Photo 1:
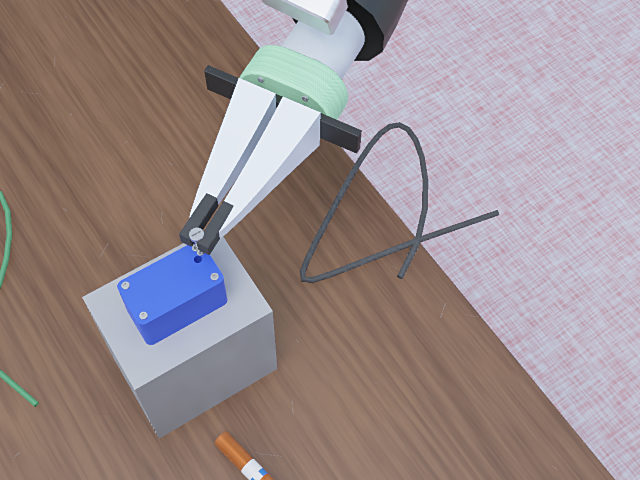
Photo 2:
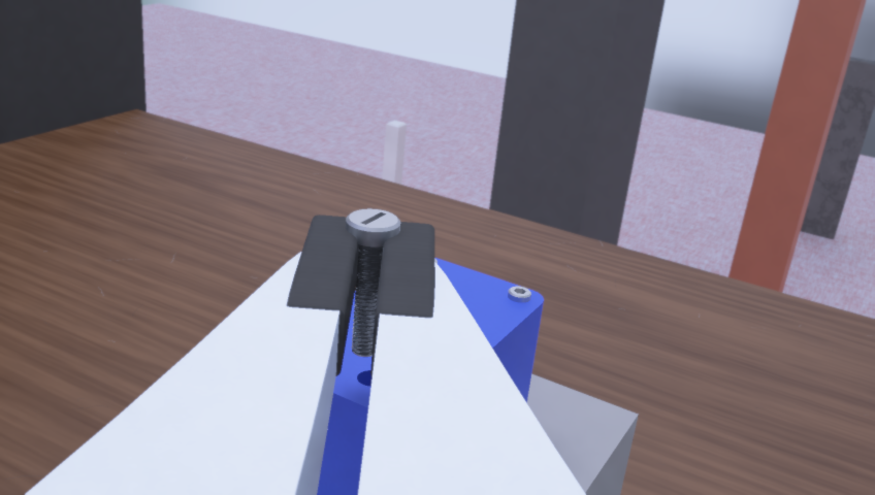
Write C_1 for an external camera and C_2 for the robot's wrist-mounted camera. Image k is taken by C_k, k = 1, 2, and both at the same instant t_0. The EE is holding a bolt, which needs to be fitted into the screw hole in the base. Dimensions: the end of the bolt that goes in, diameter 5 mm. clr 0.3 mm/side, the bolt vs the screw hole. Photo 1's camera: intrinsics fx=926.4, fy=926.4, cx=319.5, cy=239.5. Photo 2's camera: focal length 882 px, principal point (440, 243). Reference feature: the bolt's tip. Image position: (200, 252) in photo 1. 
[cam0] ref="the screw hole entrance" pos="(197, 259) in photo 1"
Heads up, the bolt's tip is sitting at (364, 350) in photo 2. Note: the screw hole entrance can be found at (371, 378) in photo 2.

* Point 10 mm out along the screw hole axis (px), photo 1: (196, 252)
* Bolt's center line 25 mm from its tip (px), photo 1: (196, 234)
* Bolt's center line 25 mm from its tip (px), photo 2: (372, 227)
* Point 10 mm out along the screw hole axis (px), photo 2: (374, 332)
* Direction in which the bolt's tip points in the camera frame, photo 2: [-0.09, 0.91, 0.40]
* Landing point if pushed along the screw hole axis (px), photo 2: (362, 384)
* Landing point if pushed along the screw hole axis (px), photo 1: (201, 257)
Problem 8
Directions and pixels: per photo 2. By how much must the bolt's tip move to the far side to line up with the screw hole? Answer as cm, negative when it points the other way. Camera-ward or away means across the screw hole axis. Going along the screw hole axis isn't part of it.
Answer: 0.22
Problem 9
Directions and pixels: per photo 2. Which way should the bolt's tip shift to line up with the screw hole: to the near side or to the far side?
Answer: Far side
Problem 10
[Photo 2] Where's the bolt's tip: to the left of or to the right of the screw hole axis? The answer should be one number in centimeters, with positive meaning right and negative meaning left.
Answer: -0.17
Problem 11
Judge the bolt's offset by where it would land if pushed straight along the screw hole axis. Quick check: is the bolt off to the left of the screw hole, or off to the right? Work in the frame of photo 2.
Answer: It's off to the left.
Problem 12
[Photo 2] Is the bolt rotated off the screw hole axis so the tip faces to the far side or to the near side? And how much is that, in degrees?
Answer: 0 degrees
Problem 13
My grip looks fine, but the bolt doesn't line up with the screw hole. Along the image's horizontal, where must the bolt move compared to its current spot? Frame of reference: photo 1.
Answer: To the left of it.
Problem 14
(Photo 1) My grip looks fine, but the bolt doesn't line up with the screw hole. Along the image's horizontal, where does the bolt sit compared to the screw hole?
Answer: To the right of it.
